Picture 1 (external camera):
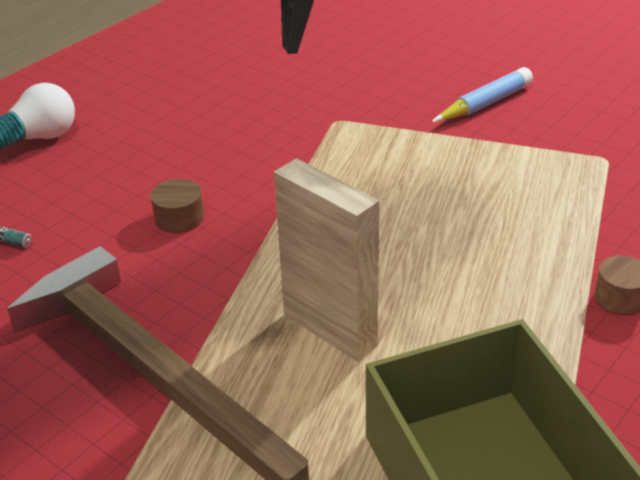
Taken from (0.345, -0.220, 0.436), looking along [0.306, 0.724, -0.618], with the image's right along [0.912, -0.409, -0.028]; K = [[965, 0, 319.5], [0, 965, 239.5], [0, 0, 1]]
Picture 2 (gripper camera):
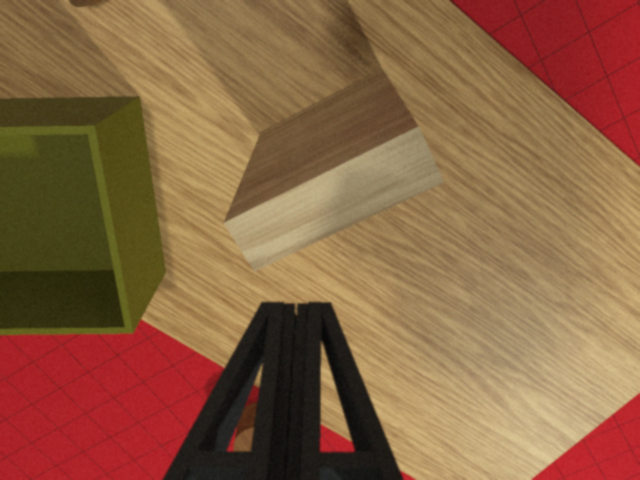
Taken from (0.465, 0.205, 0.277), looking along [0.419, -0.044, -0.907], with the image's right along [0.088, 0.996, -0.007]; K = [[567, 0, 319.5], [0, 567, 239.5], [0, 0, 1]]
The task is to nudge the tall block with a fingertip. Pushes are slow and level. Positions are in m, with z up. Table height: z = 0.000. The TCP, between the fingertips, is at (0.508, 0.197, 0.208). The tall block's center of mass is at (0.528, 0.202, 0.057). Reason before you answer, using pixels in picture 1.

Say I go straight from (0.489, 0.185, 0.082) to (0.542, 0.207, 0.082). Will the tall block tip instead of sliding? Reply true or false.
Center of mass: (327, 262)
Path: (276, 265) to (344, 219)
The push is 0.082 m up, and the edge of the base is 0.010 m past the center of mass.
Tipping takes table friction over about 0.1, and most tables have more.
Answer: true
